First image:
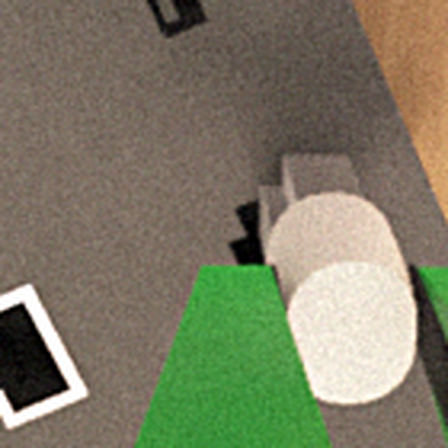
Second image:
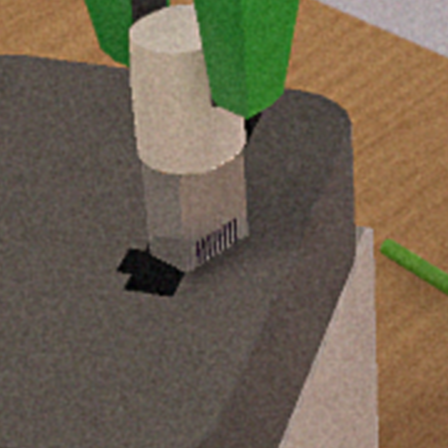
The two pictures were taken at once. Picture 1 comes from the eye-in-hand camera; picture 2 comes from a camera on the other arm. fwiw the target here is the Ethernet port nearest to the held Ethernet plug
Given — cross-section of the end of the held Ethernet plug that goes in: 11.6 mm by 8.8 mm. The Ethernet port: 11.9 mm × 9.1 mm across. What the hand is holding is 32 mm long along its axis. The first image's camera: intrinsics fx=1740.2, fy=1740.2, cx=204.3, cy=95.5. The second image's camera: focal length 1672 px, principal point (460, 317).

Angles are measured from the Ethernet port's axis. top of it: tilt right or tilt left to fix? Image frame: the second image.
left
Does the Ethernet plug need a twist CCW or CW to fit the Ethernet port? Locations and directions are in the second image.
It needs a 25° twist CCW.
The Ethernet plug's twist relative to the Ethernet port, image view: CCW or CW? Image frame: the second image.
CW
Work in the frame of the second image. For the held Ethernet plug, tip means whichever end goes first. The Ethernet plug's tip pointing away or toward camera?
toward
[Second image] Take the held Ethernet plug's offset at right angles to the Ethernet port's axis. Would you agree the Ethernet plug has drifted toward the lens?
No
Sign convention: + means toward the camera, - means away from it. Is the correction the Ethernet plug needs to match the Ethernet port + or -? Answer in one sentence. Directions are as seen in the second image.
The correction is +.
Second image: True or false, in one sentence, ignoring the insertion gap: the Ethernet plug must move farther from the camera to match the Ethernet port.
False, it must not move farther from the camera.
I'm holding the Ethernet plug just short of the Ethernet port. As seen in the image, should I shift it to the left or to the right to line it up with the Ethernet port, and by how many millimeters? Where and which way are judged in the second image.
To the left, 5.2 mm
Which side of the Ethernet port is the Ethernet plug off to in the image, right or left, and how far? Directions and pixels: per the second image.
Right, 5.2 mm
